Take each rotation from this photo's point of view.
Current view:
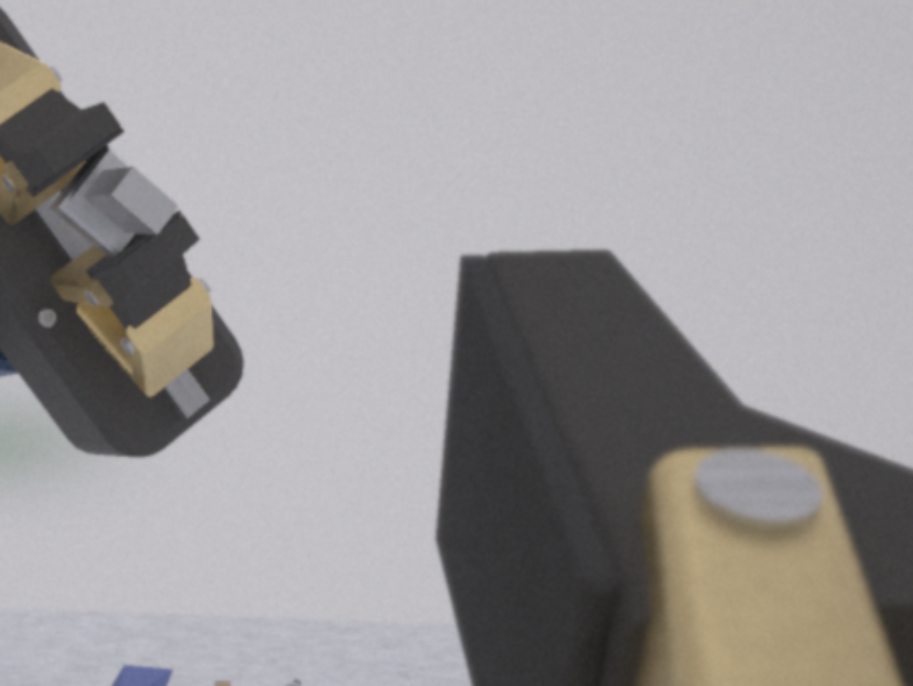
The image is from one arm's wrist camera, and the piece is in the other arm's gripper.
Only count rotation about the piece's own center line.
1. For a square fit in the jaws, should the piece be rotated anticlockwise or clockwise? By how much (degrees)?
clockwise, 16°
